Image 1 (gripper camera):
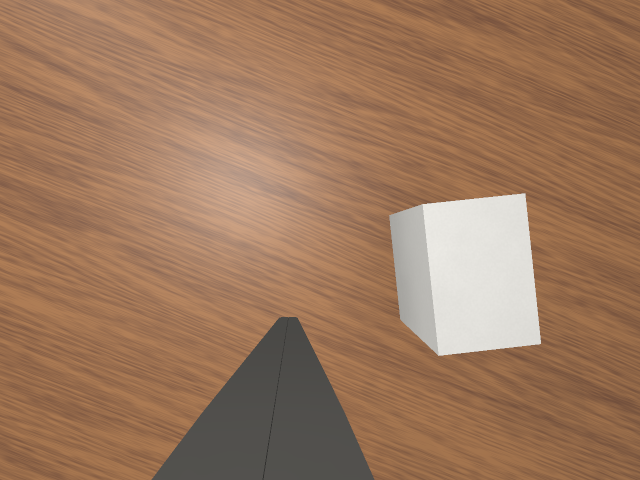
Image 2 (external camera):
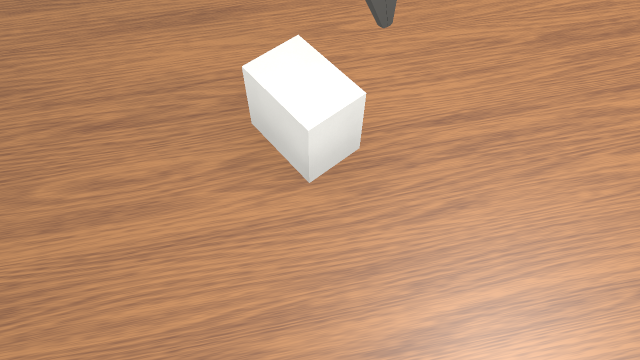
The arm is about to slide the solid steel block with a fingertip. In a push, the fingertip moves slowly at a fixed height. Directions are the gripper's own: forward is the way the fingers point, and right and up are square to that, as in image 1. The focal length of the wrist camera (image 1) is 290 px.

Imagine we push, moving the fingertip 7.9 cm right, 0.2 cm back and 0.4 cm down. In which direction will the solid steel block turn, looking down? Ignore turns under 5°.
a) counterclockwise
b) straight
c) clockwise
a
